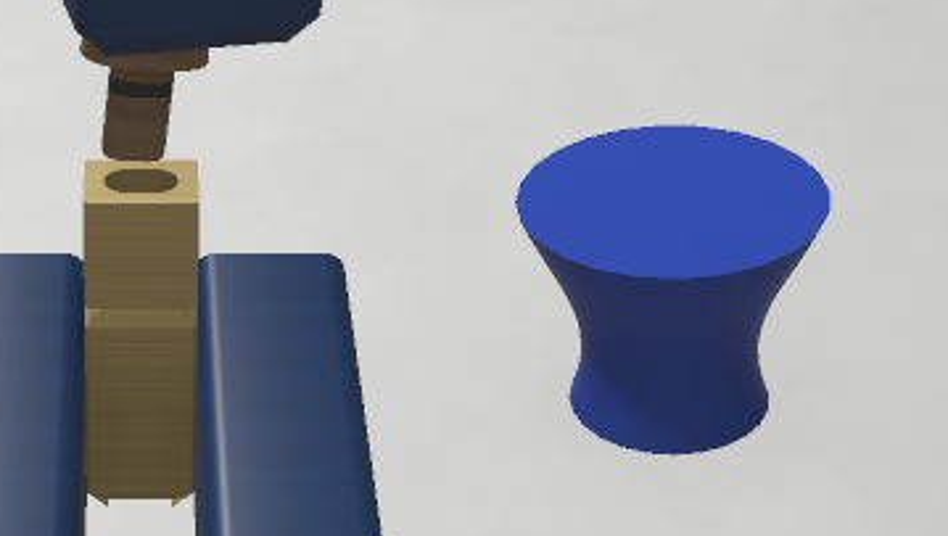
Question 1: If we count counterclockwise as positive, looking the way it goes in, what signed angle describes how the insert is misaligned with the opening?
11°
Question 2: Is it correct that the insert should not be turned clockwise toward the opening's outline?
No
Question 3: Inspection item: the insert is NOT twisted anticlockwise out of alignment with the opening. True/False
False
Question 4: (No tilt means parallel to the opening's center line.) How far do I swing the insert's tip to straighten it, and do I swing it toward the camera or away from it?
6°, away from the camera
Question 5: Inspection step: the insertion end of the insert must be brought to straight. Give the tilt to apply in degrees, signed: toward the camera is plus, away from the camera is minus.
-6°
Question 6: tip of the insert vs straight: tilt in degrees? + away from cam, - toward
-6°
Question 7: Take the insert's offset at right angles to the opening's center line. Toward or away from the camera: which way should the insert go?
Toward the camera
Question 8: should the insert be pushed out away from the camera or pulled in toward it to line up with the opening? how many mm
pulled in toward the camera, 2.9 mm
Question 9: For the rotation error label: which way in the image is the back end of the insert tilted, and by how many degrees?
Right, 6°
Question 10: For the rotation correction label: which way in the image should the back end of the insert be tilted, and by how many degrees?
Left, 6°
